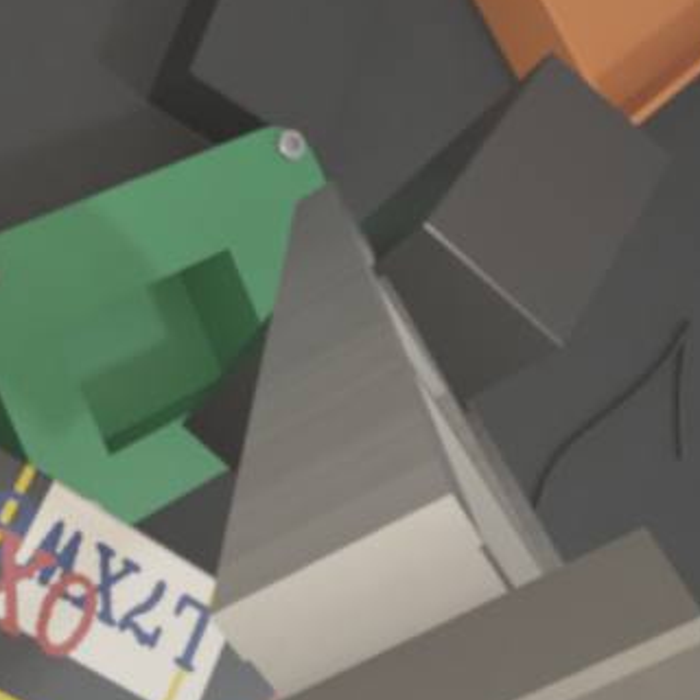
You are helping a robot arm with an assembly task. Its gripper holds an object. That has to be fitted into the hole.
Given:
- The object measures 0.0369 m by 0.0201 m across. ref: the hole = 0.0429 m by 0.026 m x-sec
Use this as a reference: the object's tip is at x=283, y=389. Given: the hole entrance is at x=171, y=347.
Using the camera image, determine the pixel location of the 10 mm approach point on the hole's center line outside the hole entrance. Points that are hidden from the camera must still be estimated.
x=197, y=340
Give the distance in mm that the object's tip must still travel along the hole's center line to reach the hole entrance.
30.7 mm
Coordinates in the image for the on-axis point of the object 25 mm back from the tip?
x=357, y=334
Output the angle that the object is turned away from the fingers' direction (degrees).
54°
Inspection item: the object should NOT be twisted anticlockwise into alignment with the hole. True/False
True
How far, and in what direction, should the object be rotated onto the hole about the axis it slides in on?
20 degrees clockwise
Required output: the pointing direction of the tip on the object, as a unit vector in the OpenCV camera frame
[-0.34, 0.41, 0.85]
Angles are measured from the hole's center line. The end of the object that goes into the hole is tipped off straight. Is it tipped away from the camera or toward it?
away
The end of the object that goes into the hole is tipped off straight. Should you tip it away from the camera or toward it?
toward
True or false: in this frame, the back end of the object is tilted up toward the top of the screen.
True
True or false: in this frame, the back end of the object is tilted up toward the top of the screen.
True
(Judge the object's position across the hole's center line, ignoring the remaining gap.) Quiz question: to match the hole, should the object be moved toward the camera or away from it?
Toward it
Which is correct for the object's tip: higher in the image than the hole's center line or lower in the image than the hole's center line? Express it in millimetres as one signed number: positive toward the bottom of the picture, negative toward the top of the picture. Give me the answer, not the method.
+11.8
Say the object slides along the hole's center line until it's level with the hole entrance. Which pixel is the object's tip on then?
x=193, y=404
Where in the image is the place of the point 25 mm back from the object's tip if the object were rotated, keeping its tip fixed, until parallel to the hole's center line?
x=377, y=374
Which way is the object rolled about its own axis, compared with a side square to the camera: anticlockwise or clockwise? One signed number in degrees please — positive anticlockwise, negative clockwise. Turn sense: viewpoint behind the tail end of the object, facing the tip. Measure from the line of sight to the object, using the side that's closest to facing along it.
+14
